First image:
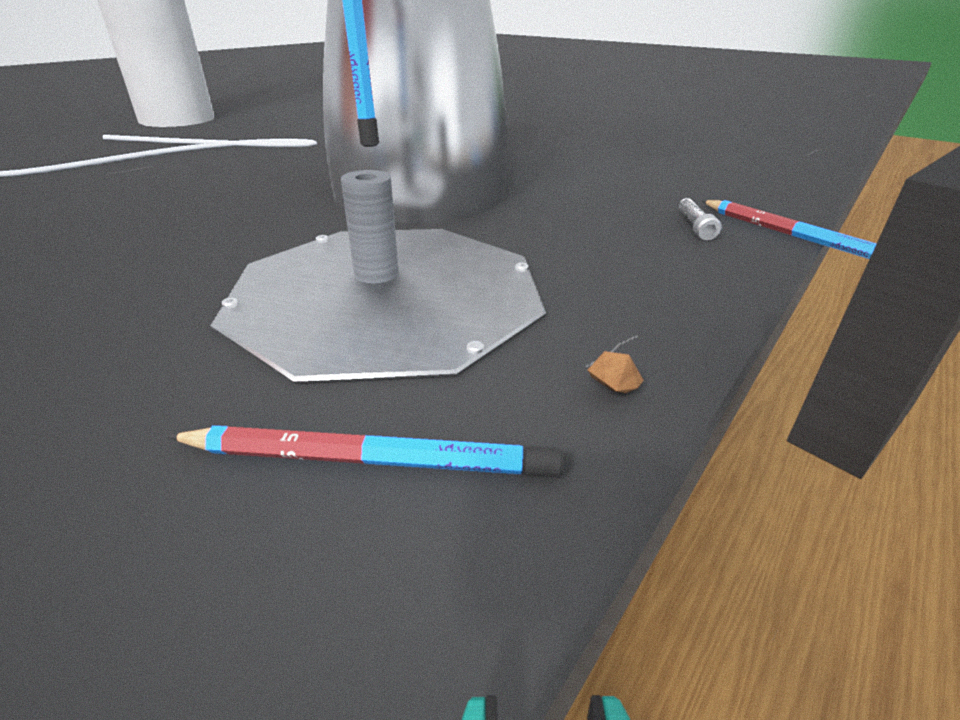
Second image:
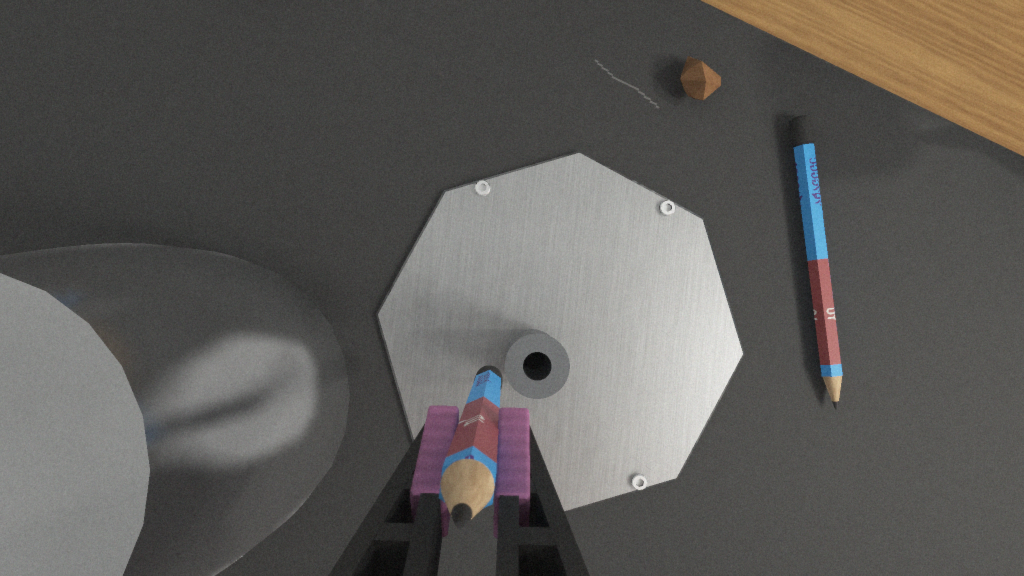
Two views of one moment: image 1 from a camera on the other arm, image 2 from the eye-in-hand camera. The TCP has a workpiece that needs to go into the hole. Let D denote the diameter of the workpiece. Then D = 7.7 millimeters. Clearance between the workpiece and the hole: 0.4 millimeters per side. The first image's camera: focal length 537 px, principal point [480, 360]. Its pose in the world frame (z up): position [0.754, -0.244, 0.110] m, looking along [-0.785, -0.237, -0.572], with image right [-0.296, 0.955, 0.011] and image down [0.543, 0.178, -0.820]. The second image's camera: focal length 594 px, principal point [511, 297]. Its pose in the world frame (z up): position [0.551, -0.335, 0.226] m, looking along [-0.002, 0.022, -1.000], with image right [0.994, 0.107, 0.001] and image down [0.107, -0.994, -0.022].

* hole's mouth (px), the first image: [366, 177]
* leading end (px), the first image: [370, 145]
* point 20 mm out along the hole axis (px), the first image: [360, 122]
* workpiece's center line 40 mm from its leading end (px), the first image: [355, 31]
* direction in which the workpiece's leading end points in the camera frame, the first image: [0.01, 0.82, 0.58]
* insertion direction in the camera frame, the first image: [-0.01, 0.82, 0.57]
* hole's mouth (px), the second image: [537, 366]
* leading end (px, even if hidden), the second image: [488, 378]
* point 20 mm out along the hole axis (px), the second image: [540, 373]
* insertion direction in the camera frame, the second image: [0.00, 0.02, 1.00]
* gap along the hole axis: 8.6 mm
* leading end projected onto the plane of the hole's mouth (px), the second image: [490, 375]
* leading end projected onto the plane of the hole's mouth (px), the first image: [372, 166]

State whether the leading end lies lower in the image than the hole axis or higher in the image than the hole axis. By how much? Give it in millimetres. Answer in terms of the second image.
lower, 2.6 mm

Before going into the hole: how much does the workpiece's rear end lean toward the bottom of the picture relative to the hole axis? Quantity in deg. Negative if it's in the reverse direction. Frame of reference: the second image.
1

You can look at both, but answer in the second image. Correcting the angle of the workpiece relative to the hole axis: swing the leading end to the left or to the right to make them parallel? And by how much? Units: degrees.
right, 1 degree

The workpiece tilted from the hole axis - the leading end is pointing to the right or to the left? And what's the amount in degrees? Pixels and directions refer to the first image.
right, 1 degree

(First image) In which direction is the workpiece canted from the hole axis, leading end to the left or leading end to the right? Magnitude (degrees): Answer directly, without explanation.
right, 1 degree
